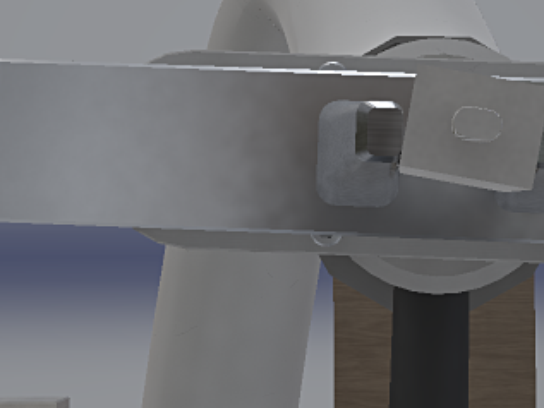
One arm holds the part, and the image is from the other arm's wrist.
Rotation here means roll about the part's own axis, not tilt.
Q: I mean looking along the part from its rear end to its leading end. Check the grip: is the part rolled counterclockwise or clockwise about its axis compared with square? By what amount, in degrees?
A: counterclockwise, 8.2°

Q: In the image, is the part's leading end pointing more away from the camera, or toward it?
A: toward
